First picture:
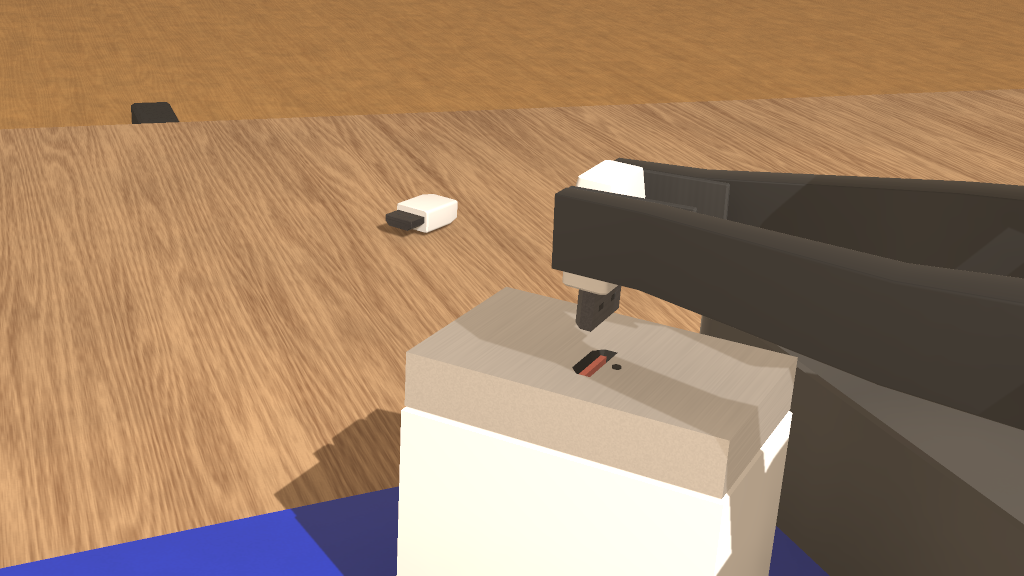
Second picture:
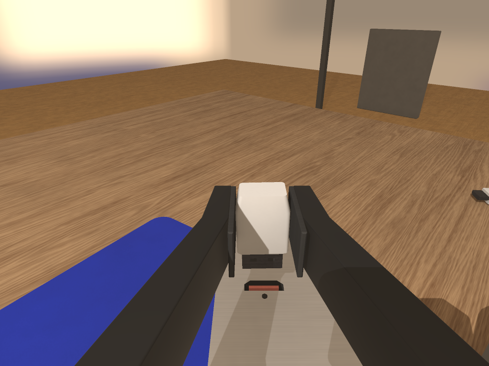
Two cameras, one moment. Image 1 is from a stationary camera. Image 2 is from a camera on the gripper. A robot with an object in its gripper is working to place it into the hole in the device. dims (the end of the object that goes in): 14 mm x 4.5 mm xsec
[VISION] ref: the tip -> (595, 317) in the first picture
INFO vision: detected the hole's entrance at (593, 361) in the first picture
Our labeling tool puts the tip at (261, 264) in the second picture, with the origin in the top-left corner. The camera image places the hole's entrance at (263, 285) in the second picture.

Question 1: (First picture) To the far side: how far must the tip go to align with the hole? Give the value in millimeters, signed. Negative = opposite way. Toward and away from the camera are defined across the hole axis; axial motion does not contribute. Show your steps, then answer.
The first picture: tip at (595, 317), hole at (593, 361)
The second picture: tip at (261, 264), hole at (263, 285)
Let g be the gap along the axis, d the offset away from the first picture's camera, and s the offset to the right in the first picture
s ≈ -0.3 mm
In the first picture it looks 9.0 mm out along the axis: 0.91 g + 0.41 d = 9.0
In the second picture it looks -1.0 mm across the axis (right is positive): 0.89 d + 0.45 s = -1.0
Solving: g = 10.3 mm, d = -1.0 mm
Final answer: 1.0

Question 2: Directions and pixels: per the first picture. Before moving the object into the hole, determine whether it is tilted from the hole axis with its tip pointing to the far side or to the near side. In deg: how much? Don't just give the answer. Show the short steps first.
Tip at (595, 317)
30 mm back along its center line: (610, 180)
If it were straight, that would be at (607, 178)
The difference has a component of 1.4 px to the near side
At about 1.46 px/mm, that's 1.4 / 1.46 = 1.0 mm
Its tail end leans asin(1.0 / 30) = 2° that way, so its tip points to the far side
Final answer: 2 deg to the far side

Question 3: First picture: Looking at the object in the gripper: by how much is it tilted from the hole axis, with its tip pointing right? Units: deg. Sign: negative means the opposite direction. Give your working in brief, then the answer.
Tip at (595, 317)
30 mm back along its center line: (610, 180)
If it were straight, that would be at (607, 178)
The difference has a component of 3.5 px right
At about 5.08 px/mm, that's 3.5 / 5.08 = 0.7 mm
Its tail end leans asin(0.7 / 30) = 1° that way, so its tip points left
Final answer: -1

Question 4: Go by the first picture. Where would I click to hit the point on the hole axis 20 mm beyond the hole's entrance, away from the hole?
(600, 272)

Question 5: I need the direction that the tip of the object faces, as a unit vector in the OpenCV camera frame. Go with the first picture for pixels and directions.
[-0.07, 0.91, 0.40]

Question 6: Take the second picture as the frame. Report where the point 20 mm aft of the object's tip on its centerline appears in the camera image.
(262, 219)

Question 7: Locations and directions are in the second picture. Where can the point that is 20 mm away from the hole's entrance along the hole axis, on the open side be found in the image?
(265, 242)

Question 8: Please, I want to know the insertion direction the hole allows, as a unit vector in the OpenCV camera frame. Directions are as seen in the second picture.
[0.00, 0.88, 0.47]

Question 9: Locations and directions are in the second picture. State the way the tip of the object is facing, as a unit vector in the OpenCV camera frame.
[0.02, 0.87, 0.50]

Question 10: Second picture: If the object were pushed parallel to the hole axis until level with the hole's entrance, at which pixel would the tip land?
(261, 285)

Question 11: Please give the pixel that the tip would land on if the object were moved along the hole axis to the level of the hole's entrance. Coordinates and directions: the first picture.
(591, 363)

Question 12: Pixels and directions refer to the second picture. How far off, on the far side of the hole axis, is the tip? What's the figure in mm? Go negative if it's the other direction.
-0.1

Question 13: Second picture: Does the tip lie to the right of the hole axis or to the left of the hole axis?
Left

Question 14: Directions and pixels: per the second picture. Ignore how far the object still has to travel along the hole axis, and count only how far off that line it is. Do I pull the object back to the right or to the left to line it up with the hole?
right
